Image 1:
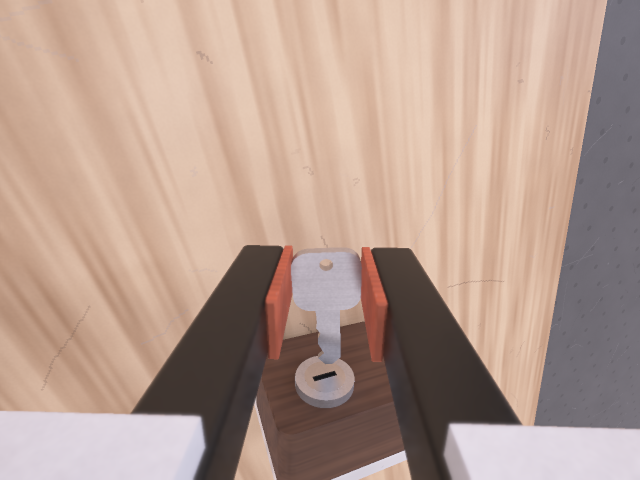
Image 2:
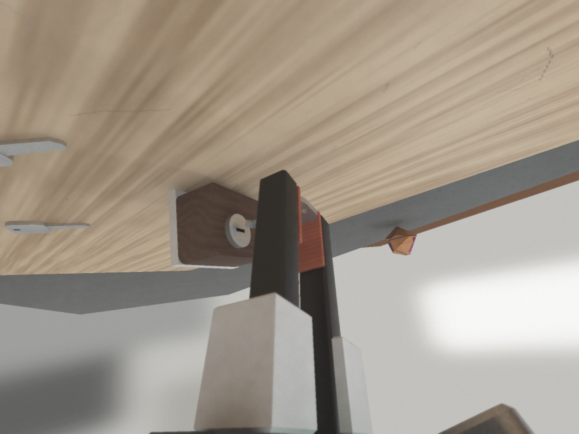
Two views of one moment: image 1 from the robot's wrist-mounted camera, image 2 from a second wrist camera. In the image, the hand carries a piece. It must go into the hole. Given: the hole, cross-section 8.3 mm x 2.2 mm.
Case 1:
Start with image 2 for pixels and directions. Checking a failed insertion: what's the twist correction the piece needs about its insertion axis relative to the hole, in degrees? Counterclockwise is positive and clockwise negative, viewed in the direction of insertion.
21°

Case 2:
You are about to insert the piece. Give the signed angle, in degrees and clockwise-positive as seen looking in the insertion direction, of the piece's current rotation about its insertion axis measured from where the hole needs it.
+21°

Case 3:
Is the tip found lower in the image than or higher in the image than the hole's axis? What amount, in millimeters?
1.9 mm higher

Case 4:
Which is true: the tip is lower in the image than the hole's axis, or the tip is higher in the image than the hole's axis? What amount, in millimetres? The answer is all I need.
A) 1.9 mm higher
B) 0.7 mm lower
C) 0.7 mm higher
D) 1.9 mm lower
A

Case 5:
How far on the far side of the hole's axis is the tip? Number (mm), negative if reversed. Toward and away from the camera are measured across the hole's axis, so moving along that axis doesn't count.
3.3

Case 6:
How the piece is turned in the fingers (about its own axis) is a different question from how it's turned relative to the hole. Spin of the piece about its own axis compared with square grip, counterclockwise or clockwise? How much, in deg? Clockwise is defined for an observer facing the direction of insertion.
2° counterclockwise

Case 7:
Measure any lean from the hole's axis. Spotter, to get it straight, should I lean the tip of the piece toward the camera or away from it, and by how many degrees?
Toward the camera, 6°

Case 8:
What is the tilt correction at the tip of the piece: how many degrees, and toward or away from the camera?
6° toward the camera
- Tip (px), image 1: x=328, y=362
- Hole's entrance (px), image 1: x=324, y=376
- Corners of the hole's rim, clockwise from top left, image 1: x=312, y=376, x=334, y=370, x=337, y=375, x=314, y=381
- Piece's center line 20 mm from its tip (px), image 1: x=327, y=316
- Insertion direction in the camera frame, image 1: [-0.03, 0.92, 0.38]
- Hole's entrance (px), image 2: x=240, y=230
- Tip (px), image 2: x=246, y=225
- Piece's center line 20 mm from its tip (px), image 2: x=273, y=217
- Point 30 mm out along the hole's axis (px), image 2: x=284, y=217
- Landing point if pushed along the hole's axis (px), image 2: x=242, y=226
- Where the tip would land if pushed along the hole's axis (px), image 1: x=328, y=368
